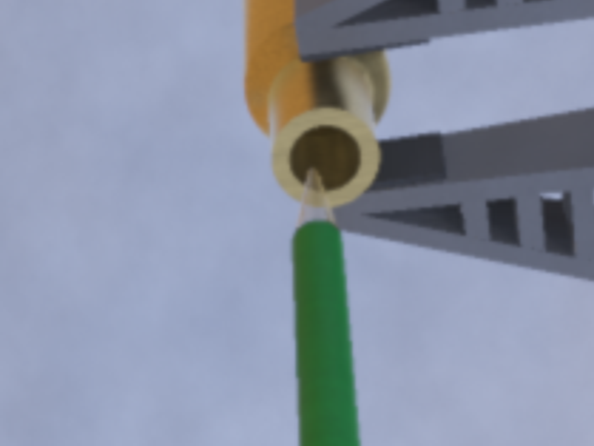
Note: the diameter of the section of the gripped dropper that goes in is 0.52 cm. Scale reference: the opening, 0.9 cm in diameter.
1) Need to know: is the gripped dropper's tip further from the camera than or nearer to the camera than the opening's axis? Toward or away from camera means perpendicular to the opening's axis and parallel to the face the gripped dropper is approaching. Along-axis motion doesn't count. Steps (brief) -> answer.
Tip at [312, 172], opening at [325, 158]
Gap along the axis ≈ 10.8 mm
Pushed straight in, it lands at [309, 133]
Its miss has a component of 26.6 px nearer to the camera
Scale that way ≈ 7.51 px/mm
Offset = 26.6 / 7.51 = 3.5 mm
=> nearer

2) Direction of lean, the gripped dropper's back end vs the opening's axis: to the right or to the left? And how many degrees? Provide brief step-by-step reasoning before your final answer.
Tip at [312, 172]
50 mm back along its center line: [327, 408]
If it were straight, that would be at [333, 404]
The difference has a component of 6.1 px to the left
At about 10.59 px/mm, that's 6.1 / 10.59 = 0.6 mm
Its back end leans asin(0.6 / 50) = 1° that way, so its tip points to the right
=> left, 1 degree

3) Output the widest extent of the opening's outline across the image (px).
73 px

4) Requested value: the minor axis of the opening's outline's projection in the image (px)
66 px

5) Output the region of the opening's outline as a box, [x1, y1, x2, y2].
[288, 125, 361, 191]

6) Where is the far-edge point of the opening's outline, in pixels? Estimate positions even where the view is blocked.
[328, 191]

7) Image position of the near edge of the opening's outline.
[322, 125]

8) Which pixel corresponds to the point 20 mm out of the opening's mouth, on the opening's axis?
[332, 234]

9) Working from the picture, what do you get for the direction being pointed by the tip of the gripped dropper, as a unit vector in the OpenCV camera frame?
[0.00, -0.58, 0.81]
